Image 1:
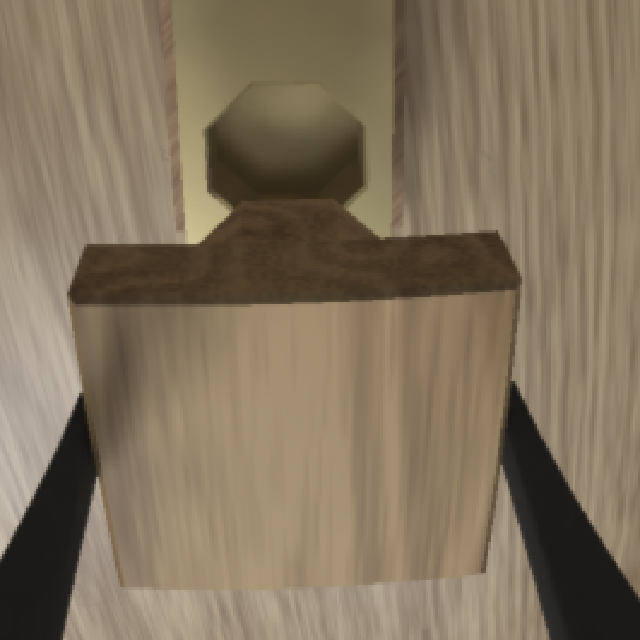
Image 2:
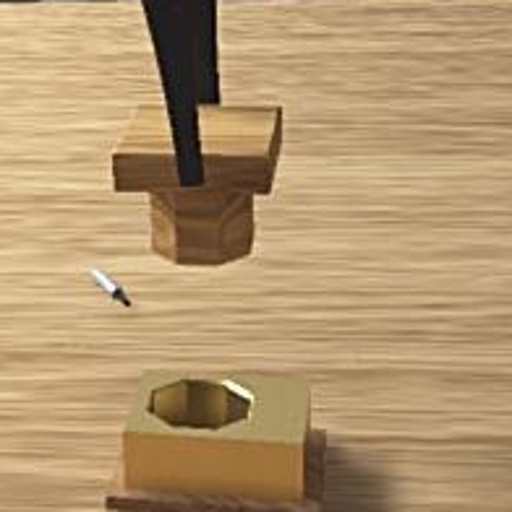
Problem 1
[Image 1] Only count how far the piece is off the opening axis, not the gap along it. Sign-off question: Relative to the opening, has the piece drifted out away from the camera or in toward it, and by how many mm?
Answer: In toward the camera, 2 mm
